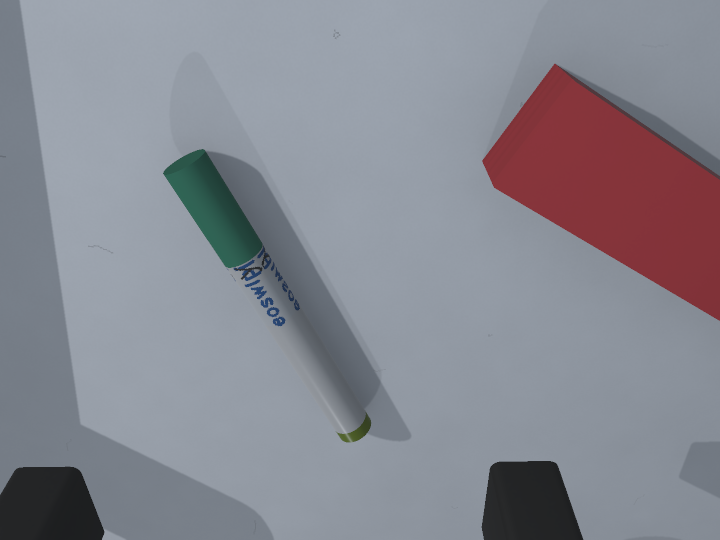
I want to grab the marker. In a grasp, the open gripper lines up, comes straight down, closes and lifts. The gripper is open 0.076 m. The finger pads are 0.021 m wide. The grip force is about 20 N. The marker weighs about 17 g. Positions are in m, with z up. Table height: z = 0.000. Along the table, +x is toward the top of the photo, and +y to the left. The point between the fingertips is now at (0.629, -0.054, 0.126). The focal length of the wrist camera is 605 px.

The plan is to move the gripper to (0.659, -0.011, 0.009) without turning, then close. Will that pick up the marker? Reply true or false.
false
